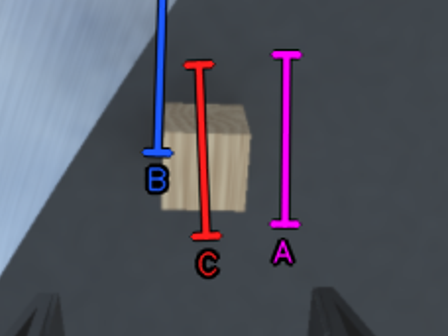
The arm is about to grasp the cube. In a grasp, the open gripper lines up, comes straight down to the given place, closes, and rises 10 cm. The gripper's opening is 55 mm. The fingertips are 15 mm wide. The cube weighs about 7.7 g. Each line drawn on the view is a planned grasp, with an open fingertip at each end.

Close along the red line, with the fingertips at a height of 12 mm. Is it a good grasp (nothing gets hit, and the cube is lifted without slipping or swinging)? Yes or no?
Yes
